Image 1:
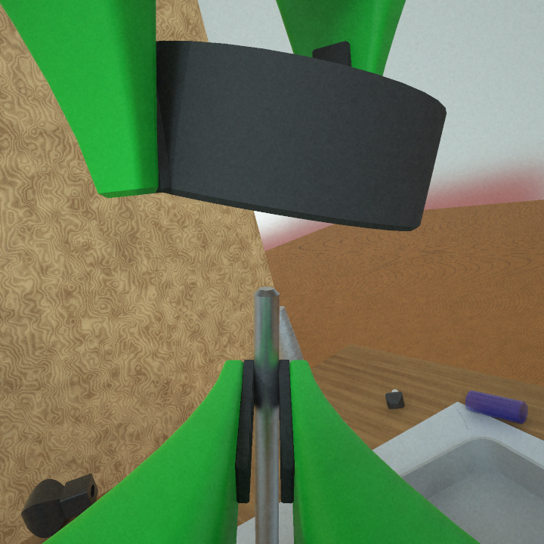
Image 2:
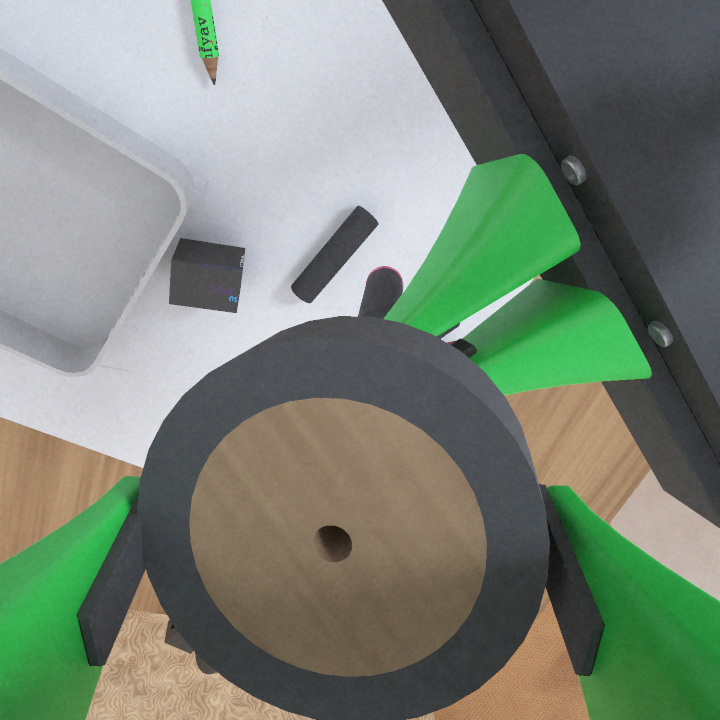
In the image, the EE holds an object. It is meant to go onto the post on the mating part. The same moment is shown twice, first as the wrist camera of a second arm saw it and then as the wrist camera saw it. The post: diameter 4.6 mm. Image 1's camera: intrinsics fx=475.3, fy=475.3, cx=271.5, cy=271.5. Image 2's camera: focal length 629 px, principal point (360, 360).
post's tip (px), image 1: (266, 288)
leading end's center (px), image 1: (266, 201)
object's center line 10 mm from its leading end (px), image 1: (276, 141)
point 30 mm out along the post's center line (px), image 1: (265, 110)
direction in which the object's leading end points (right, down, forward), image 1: [-0.17, 0.97, 0.20]
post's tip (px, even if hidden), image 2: (364, 437)
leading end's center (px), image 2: (357, 484)
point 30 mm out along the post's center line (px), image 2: (349, 547)
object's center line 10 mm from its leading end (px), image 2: (344, 514)
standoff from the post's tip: 15 mm
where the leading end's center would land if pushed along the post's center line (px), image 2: (363, 437)
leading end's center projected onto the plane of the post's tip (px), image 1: (266, 288)

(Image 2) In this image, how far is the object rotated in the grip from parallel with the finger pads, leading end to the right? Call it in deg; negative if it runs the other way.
9

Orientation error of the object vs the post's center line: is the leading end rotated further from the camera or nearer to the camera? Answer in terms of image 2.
further

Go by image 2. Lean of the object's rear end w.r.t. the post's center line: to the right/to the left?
left

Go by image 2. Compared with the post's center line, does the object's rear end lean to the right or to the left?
left
